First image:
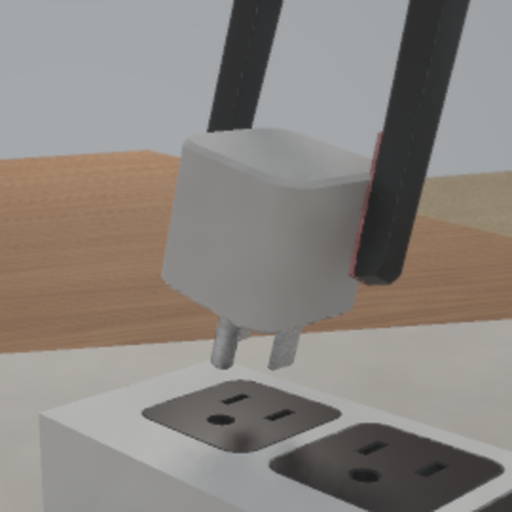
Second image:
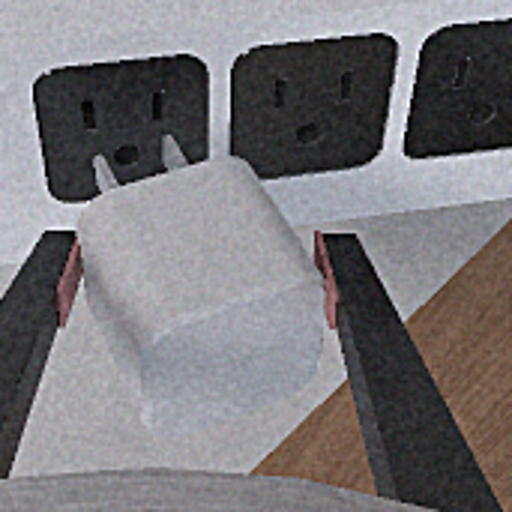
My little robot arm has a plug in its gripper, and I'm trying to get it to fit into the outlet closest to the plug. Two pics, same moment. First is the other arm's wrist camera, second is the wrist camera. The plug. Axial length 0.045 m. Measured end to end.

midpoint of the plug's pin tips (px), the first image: [241, 359]
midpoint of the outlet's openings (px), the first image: [240, 412]
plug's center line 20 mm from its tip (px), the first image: [259, 271]
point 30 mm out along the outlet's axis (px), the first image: [241, 275]
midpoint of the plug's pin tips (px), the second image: [134, 178]
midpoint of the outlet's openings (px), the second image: [125, 133]
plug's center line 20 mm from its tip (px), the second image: [177, 255]
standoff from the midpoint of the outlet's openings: 12 mm
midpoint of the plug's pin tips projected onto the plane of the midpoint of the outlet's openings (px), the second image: [126, 133]
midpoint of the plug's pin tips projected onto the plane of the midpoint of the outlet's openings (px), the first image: [240, 412]

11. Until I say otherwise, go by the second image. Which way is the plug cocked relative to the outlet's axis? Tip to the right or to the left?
left

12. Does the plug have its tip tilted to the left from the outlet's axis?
yes

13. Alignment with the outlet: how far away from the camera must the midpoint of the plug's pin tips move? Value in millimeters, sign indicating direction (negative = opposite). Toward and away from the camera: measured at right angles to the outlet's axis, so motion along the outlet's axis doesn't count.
0

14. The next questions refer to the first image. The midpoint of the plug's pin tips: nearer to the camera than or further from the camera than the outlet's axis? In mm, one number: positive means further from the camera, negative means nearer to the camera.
0
